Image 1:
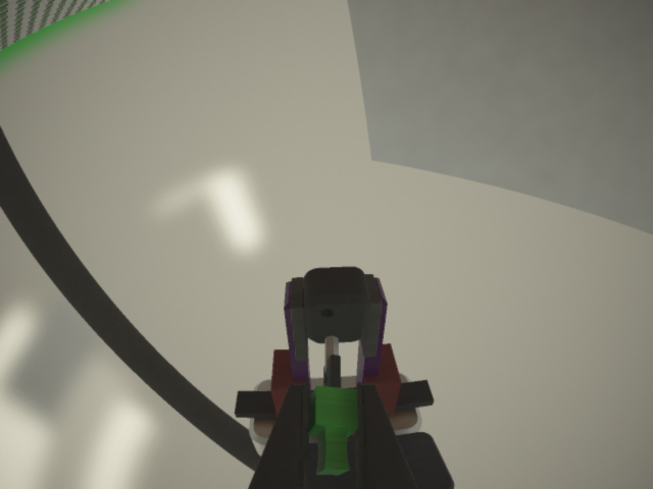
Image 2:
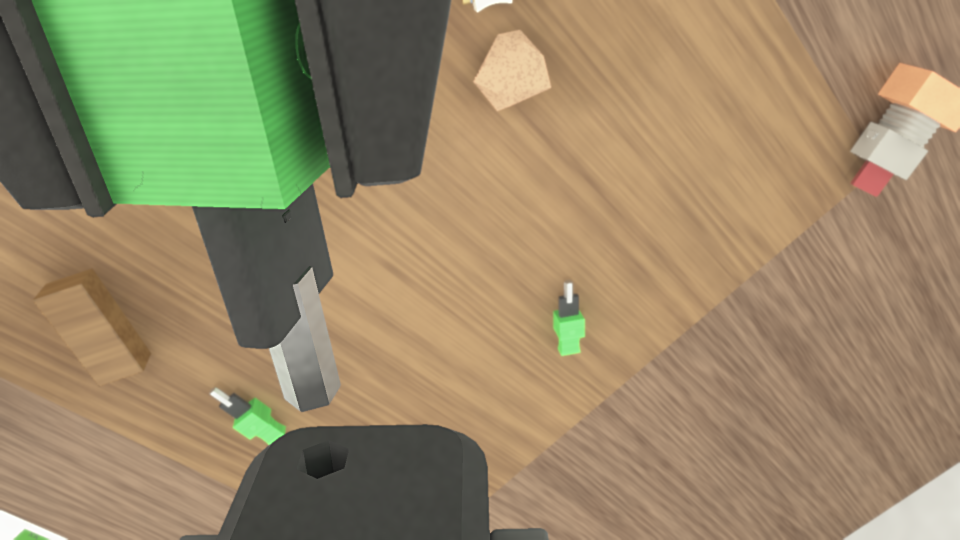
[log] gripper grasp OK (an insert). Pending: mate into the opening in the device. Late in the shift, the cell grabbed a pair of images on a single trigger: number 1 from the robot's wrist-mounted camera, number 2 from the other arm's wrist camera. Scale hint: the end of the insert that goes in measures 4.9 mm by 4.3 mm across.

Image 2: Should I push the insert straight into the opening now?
No. Tilt the insert's back end 5° right and 3° farther from the camera, pivoting on its leading end. Turn it 14° counterclockwise, as seen from its back end. Shift the insert 2.8 mm farther from the camera. Then guide it straight in.
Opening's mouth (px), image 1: (327, 313)
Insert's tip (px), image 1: (331, 339)
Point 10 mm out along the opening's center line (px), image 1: (329, 334)
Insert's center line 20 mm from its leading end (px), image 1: (331, 390)
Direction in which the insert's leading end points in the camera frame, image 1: [0.00, -0.68, 0.74]
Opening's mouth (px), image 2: (323, 458)
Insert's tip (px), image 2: (313, 393)
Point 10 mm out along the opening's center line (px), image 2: (310, 375)
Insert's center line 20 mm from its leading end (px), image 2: (256, 185)
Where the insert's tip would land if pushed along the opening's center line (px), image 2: (326, 478)
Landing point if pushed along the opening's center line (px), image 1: (329, 317)
